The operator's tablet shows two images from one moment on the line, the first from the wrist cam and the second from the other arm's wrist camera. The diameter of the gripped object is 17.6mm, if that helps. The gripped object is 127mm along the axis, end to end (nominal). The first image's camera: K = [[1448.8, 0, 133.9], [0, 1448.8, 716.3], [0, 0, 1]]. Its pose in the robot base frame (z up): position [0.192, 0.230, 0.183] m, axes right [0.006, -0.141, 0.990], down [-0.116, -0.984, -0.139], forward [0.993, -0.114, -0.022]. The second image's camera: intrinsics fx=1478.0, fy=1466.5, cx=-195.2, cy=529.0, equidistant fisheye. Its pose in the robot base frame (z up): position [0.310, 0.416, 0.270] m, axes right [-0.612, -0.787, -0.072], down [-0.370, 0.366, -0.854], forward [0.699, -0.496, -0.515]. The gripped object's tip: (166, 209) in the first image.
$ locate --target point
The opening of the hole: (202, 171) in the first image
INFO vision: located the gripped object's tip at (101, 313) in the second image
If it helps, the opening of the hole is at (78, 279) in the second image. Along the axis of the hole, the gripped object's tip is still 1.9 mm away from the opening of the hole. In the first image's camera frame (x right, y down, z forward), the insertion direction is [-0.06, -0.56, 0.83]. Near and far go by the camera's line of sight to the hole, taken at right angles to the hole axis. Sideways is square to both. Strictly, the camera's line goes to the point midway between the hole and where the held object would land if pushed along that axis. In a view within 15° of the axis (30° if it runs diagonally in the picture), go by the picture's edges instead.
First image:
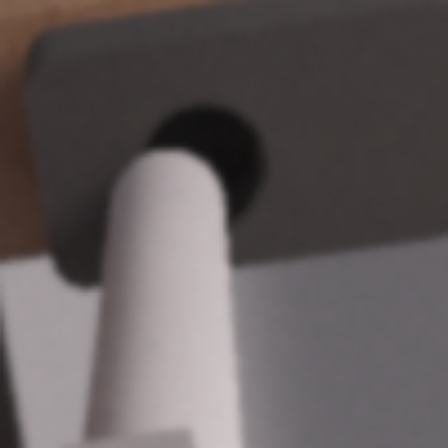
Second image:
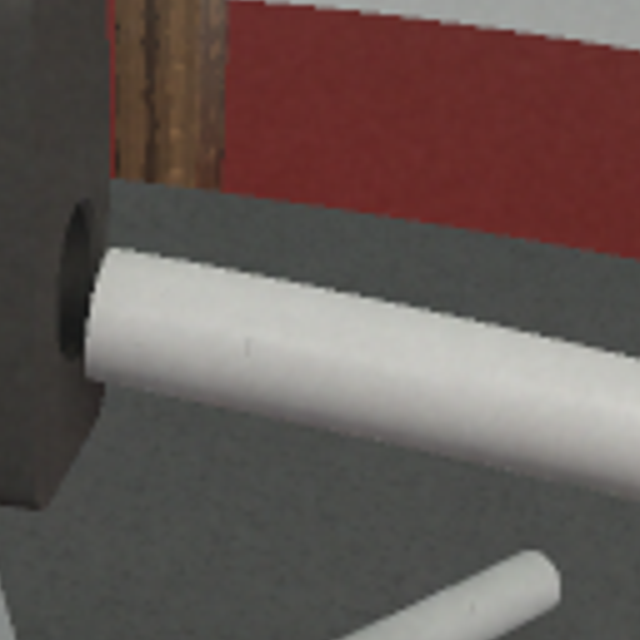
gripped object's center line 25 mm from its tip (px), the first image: (165, 262)
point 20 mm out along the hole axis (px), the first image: (215, 205)
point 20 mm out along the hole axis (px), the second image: (234, 298)
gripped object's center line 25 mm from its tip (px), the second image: (288, 351)
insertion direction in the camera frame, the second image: [-0.91, -0.16, 0.39]
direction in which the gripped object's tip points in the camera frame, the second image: [-0.92, -0.22, 0.32]
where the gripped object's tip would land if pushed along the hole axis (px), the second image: (86, 311)
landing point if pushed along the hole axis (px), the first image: (166, 205)
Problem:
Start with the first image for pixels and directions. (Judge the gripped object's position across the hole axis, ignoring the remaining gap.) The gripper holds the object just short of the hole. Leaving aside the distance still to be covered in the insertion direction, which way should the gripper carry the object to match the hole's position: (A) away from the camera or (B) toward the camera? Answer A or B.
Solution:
B
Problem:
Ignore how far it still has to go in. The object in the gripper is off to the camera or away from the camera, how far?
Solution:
Away from the camera, 2.9 mm.
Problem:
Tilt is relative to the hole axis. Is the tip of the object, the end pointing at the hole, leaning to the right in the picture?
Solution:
Yes
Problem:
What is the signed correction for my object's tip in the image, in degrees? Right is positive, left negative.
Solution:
-5°
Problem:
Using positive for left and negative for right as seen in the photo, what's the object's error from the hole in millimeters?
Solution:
+7.1 mm
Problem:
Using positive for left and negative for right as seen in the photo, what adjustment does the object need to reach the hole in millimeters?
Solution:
-7.1 mm
